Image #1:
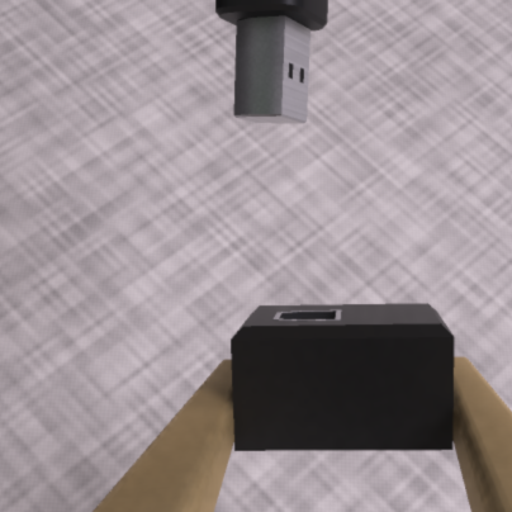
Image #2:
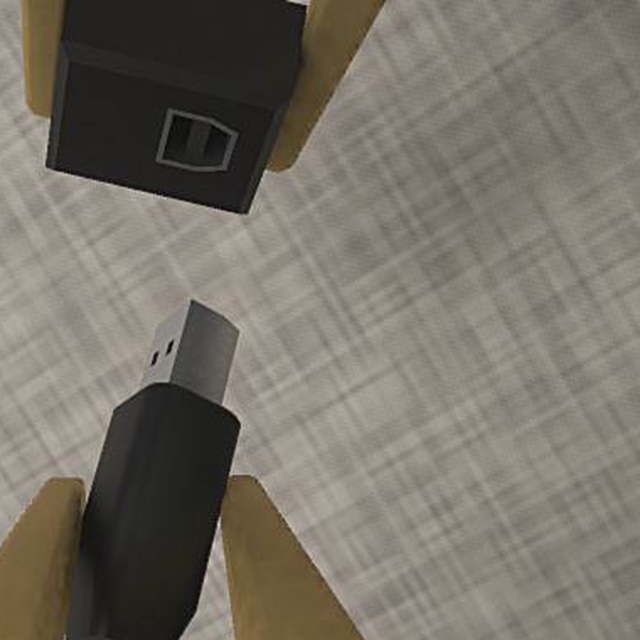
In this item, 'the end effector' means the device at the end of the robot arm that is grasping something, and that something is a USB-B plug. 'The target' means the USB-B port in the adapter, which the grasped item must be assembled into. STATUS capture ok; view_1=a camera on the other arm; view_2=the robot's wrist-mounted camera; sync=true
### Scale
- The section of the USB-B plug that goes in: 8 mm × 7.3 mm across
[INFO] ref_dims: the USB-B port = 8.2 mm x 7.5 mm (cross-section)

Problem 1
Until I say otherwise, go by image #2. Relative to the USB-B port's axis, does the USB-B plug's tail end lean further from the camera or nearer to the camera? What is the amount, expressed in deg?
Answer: 2 deg further
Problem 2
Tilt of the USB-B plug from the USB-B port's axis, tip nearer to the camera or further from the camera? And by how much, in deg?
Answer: 2 deg nearer
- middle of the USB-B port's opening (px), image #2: (196, 143)
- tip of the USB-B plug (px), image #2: (201, 324)
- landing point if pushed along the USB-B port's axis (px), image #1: (274, 316)
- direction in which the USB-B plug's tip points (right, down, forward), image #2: [0.25, -0.89, 0.37]
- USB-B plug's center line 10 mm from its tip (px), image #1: (271, 38)
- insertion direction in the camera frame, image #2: [0.19, -0.89, 0.41]
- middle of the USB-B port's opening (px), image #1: (308, 315)
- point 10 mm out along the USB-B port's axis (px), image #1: (306, 240)
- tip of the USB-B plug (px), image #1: (268, 120)
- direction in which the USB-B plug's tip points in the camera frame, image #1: [-0.04, 0.98, 0.18]
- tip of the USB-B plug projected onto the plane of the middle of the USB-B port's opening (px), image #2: (232, 152)
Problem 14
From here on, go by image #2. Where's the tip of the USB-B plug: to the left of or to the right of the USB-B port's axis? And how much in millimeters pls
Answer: 4.6 mm right
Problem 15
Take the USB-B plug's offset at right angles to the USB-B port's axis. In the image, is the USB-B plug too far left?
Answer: No
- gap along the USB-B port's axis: 25.6 mm
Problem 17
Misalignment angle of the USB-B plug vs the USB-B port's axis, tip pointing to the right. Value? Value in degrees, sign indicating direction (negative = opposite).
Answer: 4
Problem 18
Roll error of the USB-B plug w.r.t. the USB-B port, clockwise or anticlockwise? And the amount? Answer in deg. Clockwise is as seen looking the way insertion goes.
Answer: 20 deg clockwise
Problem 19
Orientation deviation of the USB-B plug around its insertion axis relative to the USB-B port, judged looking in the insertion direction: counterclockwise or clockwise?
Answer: clockwise
